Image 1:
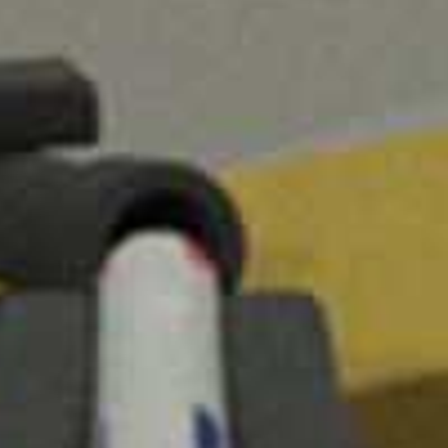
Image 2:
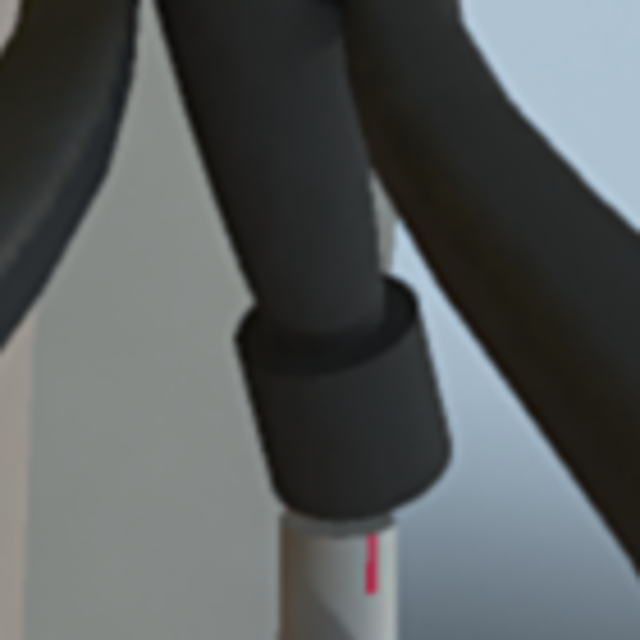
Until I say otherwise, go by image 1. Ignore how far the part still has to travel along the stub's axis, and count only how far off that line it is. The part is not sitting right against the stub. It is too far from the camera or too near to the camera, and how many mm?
Too near to the camera, by 1.5 mm.
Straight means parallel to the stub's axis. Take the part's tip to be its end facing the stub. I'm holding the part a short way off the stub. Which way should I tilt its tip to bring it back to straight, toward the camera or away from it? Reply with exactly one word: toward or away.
away
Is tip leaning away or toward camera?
toward
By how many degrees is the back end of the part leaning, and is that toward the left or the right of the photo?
17°, toward the left.
